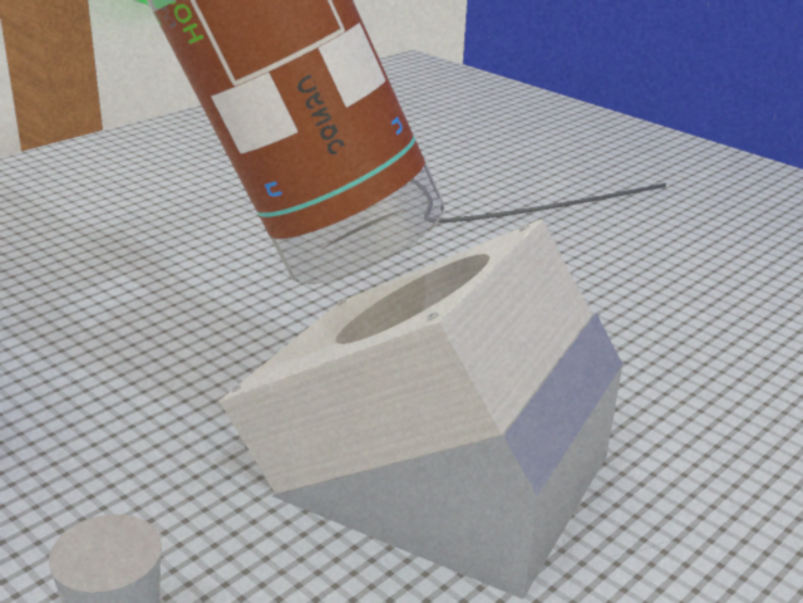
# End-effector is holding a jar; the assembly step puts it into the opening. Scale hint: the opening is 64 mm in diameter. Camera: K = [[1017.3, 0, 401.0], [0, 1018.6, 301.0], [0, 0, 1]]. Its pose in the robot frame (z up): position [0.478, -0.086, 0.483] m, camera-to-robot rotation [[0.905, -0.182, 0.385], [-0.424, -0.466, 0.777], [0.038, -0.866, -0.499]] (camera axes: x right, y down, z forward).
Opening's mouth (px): [411, 297]
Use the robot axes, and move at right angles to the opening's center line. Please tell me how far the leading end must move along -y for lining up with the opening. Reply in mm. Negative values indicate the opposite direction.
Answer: 4.6
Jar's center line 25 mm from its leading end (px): [339, 182]
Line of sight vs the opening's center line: 80 deg
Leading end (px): [369, 243]
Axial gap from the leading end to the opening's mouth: 24.5 mm
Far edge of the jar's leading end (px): [360, 225]
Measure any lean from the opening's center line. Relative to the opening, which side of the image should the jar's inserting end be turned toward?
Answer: Right
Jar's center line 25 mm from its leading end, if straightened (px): [335, 183]
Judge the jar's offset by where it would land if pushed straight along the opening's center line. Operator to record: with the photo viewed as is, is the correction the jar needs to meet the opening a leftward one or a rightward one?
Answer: Rightward
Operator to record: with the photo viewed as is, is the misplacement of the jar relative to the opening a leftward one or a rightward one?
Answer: Leftward
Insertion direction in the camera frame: [0.48, 0.86, 0.18]
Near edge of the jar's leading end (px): [379, 263]
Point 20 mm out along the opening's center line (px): [385, 250]
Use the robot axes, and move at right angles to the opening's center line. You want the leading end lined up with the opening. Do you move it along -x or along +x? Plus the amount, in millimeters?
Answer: 2.0 mm +x
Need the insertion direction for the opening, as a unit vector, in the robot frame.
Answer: [0.35, -0.47, -0.81]
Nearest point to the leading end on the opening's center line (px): [379, 239]
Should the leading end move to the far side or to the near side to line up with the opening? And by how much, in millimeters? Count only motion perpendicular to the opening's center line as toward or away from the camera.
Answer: Can't tell exactly from this view: probably between 12.0 mm to the near side and 0.0 mm. I'd look again from closer, or from another side.
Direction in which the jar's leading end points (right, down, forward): [0.41, 0.85, 0.33]
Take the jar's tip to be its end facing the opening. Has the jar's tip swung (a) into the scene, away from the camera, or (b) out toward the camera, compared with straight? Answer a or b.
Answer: a
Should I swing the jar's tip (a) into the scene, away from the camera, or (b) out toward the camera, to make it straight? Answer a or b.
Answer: b
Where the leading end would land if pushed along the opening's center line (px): [401, 301]
